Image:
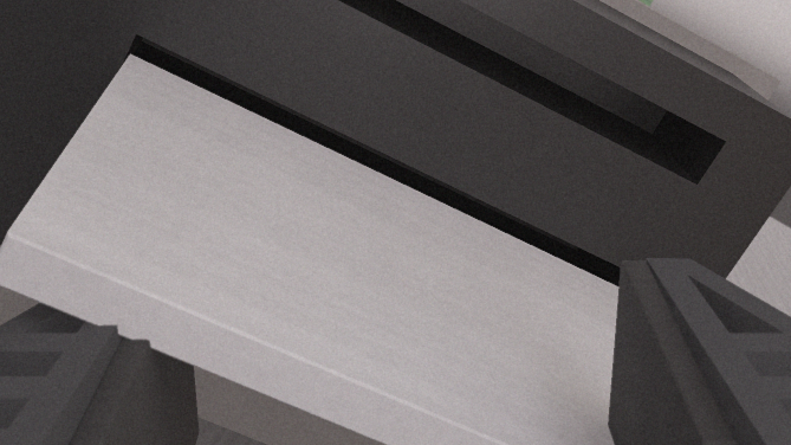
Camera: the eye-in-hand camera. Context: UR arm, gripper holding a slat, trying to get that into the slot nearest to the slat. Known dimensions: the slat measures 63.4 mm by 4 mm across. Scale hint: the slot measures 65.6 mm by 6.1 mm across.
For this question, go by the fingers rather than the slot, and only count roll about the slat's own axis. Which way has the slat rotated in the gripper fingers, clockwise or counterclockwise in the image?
Clockwise
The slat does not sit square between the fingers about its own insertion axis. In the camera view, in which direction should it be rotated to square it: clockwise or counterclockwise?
Counterclockwise
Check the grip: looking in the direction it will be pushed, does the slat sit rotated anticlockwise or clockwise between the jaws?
It sits rotated clockwise between the jaws.
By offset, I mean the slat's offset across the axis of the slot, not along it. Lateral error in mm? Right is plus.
-1.0 mm
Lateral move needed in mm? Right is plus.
1.0 mm
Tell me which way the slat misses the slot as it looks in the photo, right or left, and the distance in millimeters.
Left, 1.0 millimeters
